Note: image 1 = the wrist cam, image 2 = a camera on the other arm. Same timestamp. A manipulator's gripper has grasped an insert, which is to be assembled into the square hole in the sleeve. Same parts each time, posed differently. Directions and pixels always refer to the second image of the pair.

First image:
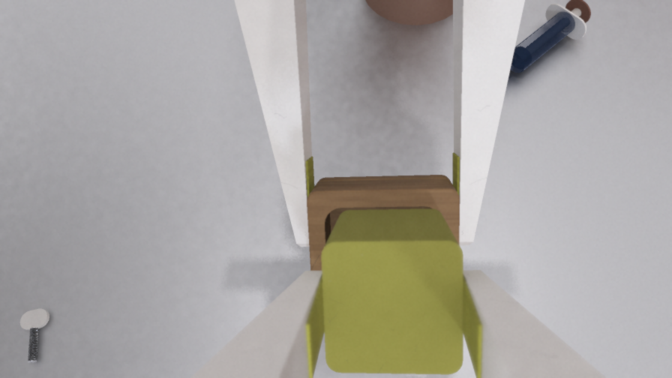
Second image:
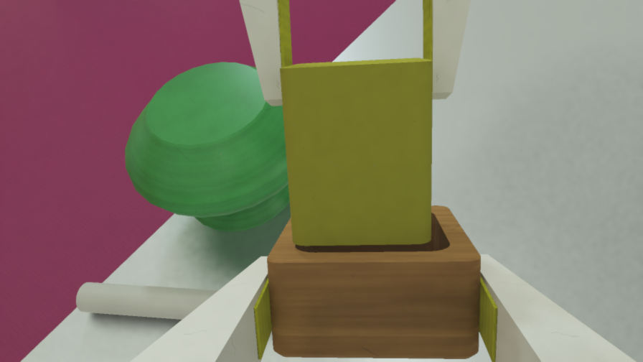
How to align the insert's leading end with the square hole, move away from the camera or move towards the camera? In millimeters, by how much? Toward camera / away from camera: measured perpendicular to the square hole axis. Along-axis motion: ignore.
2 mm away

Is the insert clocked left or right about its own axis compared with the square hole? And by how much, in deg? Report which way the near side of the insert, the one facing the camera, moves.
0.0°

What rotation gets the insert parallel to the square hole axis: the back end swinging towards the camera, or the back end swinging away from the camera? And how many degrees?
4.4° away

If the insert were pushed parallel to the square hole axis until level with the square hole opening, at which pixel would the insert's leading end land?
x=361, y=230

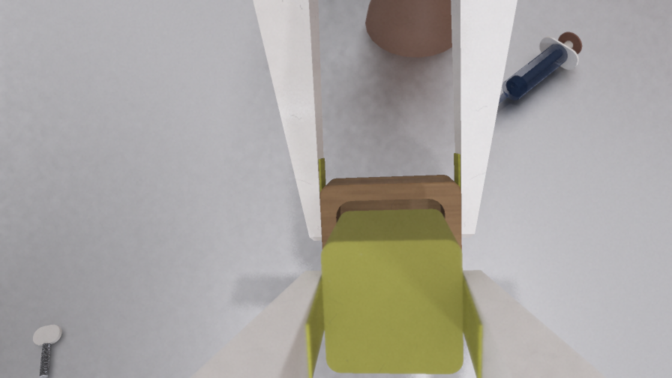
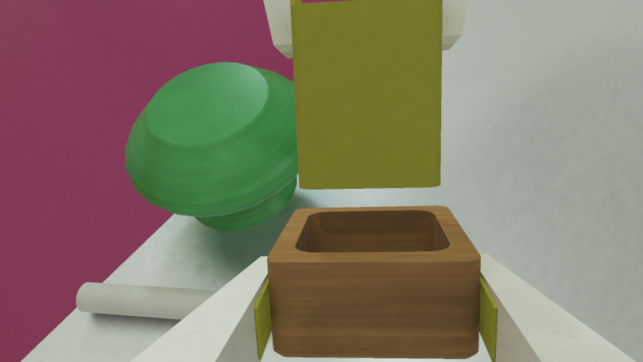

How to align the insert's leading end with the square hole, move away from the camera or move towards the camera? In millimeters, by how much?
1 mm away

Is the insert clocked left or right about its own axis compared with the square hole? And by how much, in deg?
0.0°

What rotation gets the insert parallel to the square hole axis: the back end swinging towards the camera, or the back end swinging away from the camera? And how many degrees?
0.0°

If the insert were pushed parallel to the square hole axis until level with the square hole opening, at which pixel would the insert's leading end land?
x=370, y=229

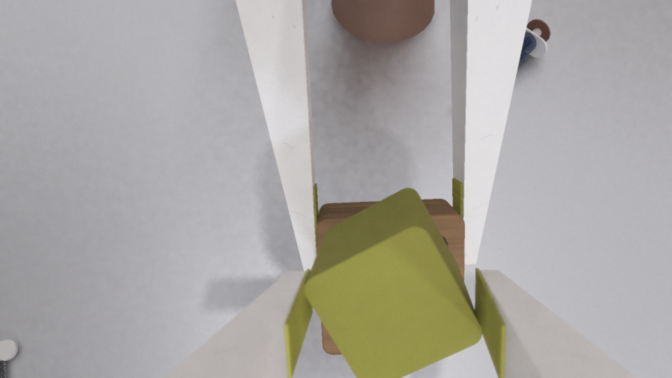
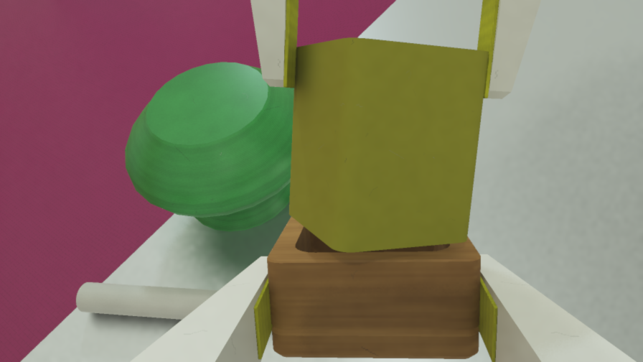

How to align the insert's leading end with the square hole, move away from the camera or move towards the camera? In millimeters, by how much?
13 mm away

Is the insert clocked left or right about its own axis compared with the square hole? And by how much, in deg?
27.7° right

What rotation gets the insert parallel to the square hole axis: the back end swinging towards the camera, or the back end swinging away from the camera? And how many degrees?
0.8° towards

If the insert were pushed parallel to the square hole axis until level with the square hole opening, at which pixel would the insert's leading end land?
x=373, y=245
